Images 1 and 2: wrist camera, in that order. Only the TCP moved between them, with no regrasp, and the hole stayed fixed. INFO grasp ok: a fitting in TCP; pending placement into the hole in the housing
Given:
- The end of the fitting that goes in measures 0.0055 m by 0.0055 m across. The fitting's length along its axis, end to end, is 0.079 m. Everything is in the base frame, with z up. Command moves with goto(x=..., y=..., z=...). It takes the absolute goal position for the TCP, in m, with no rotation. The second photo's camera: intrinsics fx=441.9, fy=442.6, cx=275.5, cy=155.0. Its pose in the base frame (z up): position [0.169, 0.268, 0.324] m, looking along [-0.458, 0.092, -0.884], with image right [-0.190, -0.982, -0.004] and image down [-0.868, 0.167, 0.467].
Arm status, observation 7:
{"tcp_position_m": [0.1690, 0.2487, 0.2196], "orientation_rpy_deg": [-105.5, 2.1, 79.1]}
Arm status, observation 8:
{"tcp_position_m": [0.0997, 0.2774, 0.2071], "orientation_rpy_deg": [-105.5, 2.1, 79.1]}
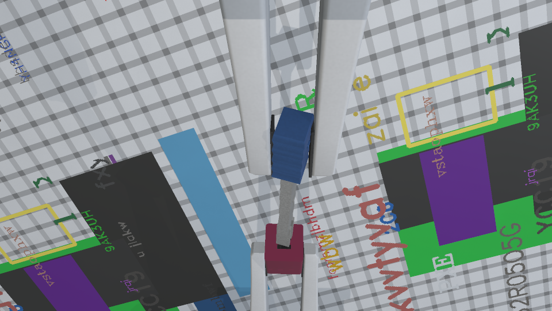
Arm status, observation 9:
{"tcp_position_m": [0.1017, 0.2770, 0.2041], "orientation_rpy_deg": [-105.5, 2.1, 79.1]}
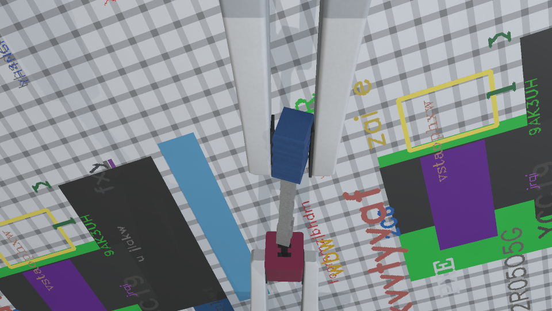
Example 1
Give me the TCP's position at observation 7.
[0.1690, 0.2487, 0.2196]
